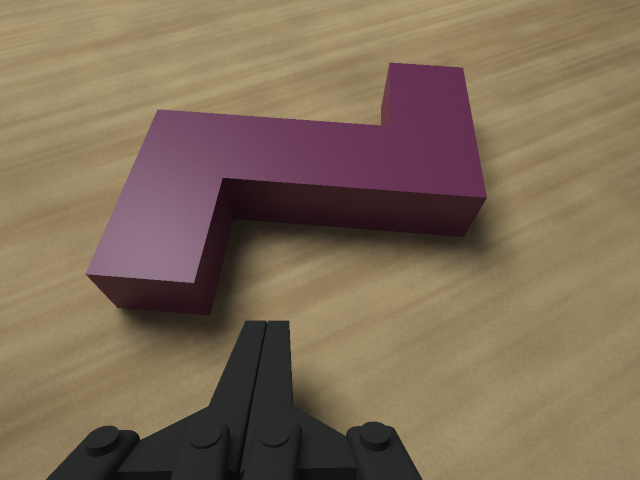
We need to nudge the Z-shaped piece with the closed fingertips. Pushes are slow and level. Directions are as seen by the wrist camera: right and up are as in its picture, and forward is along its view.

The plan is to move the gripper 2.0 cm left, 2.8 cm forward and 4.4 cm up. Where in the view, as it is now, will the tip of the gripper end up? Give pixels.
(216, 192)

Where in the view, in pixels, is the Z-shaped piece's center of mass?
(311, 173)

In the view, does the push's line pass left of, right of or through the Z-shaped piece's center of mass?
Left of it

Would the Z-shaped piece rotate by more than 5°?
Yes
